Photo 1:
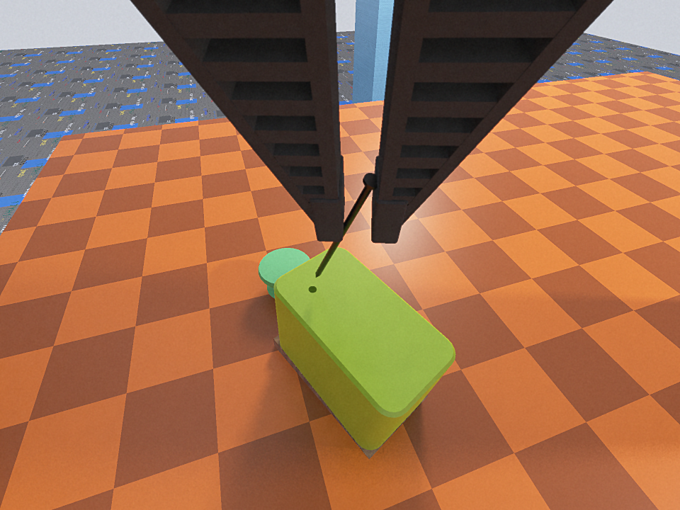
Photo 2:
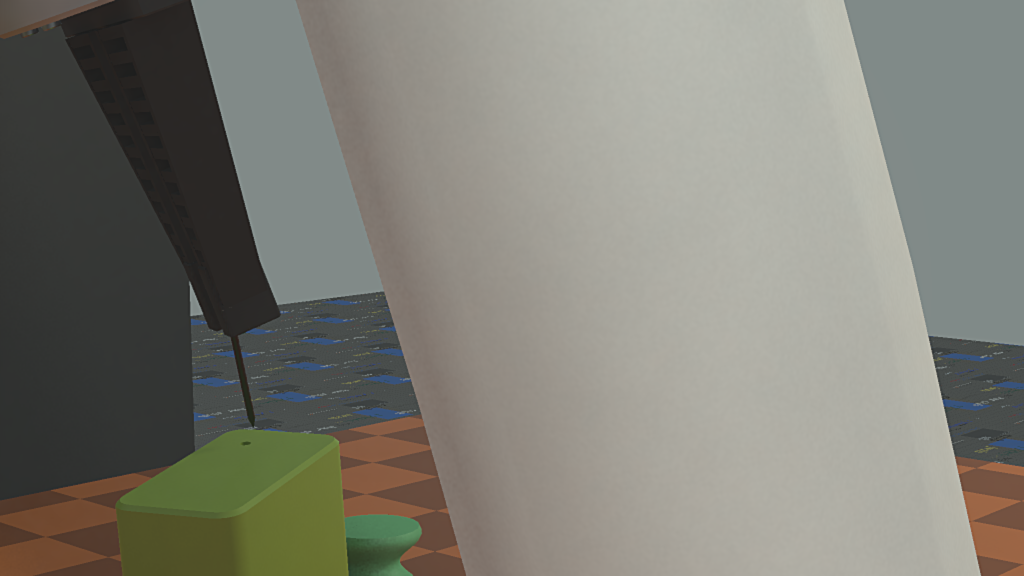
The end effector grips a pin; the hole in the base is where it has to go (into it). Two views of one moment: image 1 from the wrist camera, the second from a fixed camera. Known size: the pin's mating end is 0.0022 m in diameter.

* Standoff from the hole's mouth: 5 mm
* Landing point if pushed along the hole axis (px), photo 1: [315, 284]

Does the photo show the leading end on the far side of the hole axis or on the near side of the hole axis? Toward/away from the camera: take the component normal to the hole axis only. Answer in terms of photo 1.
Far side

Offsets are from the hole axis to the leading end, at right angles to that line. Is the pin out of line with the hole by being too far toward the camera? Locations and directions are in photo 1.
No
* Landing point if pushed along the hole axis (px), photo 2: [254, 442]
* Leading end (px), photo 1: [316, 277]
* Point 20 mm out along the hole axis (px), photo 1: [313, 256]
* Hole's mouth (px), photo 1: [312, 289]
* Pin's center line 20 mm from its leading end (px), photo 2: [241, 370]

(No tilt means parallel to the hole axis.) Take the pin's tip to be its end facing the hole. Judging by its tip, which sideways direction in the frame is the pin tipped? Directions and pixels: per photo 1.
Left

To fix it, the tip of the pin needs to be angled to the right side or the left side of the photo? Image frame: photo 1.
It needs to be angled to the right side.
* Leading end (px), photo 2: [253, 427]

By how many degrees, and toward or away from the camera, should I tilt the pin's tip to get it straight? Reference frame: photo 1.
11 degrees, toward the camera.

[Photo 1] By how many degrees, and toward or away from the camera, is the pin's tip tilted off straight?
11 degrees, away from the camera.
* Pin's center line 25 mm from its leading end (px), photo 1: [334, 245]
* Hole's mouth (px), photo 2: [245, 443]

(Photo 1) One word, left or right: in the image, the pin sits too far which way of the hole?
right
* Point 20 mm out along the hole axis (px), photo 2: [239, 378]
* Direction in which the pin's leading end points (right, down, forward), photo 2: [0.10, 0.86, 0.50]

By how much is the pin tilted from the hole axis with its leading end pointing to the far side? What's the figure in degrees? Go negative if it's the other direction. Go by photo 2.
+16

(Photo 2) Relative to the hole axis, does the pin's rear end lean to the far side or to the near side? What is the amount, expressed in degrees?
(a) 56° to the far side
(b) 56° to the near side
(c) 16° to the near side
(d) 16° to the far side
c
